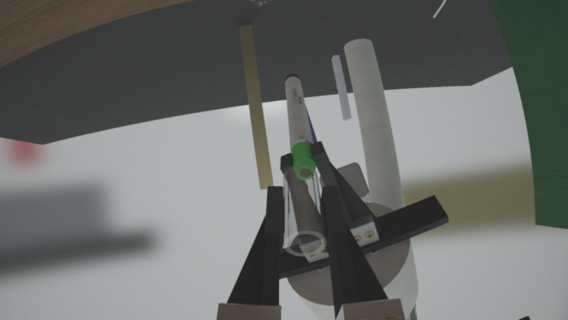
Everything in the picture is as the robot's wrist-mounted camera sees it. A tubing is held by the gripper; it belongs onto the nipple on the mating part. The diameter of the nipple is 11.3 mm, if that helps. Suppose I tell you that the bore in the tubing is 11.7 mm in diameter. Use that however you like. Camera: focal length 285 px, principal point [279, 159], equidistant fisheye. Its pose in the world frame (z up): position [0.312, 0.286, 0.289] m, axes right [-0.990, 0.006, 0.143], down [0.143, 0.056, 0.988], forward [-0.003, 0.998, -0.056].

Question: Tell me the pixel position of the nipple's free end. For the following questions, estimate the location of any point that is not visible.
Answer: [305, 173]
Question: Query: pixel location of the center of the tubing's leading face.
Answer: [300, 177]
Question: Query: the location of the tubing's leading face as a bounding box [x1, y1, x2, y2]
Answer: [283, 163, 317, 190]
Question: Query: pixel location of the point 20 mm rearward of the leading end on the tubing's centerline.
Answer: [302, 209]
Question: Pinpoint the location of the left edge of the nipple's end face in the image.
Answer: [296, 174]
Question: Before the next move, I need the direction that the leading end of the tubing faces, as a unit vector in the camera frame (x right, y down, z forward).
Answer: [0.01, -0.59, 0.81]
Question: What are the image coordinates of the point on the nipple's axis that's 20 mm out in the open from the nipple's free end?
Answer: [309, 202]
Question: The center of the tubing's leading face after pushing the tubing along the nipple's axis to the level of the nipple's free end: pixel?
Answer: [299, 168]
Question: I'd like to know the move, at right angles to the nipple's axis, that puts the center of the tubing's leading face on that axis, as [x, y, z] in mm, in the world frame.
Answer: [-2.6, 1.7, 2.4]
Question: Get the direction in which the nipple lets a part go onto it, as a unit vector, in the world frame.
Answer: [-0.07, 0.77, -0.63]
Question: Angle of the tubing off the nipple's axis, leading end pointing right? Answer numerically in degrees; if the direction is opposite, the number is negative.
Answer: 1
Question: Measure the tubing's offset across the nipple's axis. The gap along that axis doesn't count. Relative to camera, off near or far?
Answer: Near
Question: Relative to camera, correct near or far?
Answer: Far
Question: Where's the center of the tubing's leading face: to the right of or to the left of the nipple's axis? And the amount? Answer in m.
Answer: 0.0026 m left
